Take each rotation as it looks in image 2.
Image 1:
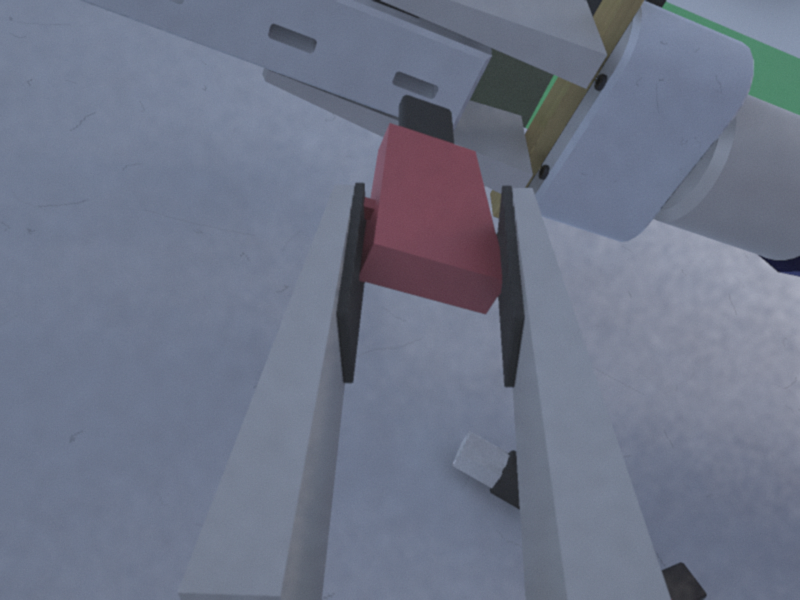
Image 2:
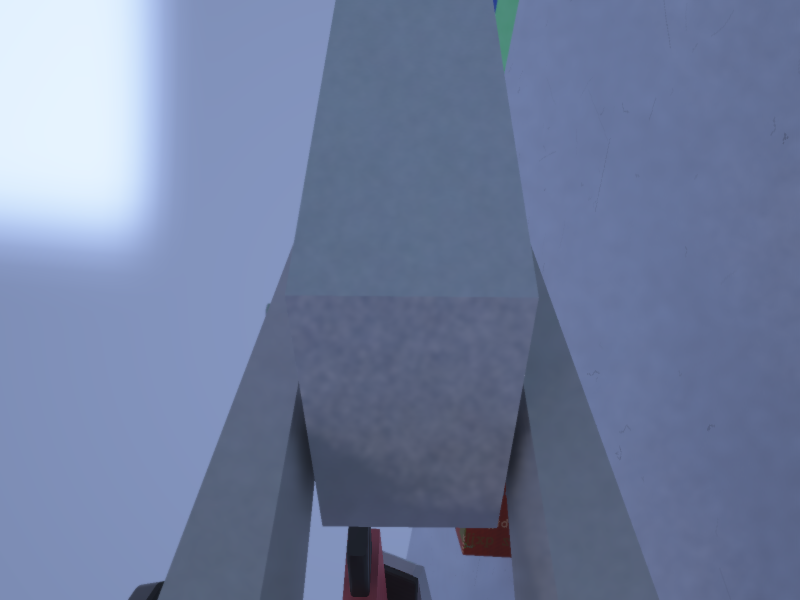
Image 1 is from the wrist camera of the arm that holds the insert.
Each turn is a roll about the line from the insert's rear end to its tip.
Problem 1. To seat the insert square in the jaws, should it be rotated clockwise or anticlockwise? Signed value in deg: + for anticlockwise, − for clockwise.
-21
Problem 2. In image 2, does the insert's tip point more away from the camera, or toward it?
Toward
